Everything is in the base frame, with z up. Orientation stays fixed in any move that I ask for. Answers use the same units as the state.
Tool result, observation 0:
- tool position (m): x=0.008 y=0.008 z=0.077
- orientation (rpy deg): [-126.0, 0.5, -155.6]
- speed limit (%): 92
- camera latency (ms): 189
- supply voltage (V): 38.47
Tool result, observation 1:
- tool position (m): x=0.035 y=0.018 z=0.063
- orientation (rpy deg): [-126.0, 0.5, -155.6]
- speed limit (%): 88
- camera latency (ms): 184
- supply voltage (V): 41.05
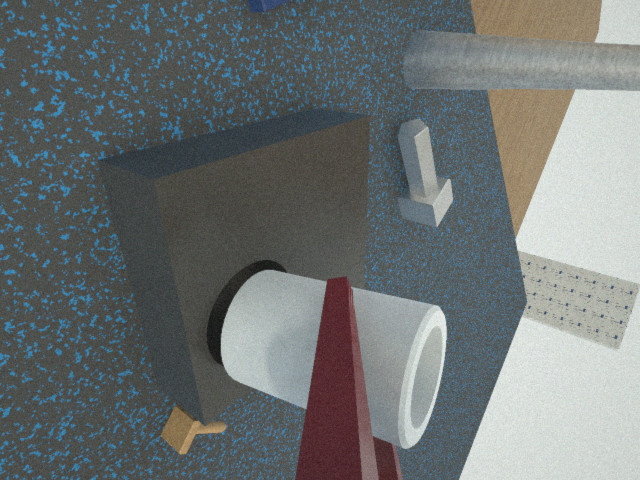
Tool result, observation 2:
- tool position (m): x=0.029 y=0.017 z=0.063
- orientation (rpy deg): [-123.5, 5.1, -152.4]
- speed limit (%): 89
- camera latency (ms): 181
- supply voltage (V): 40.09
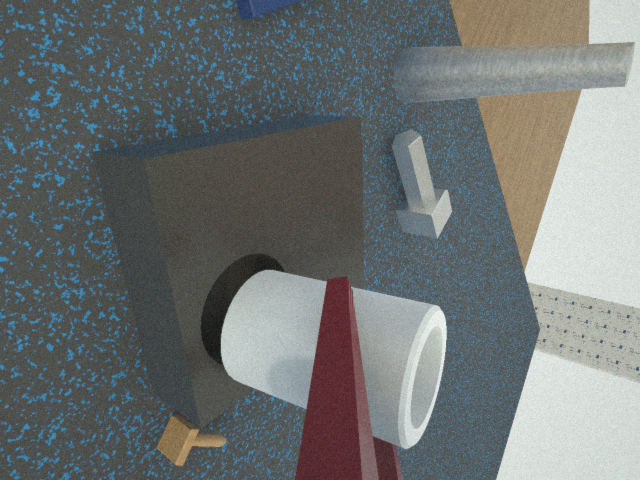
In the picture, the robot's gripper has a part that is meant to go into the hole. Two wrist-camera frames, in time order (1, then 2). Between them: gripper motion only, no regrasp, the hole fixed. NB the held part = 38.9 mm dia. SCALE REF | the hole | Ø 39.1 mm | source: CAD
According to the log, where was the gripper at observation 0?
x=0.008 y=0.008 z=0.077

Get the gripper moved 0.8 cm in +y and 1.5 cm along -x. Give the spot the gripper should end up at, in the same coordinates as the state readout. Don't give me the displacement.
x=0.014 y=0.025 z=0.063
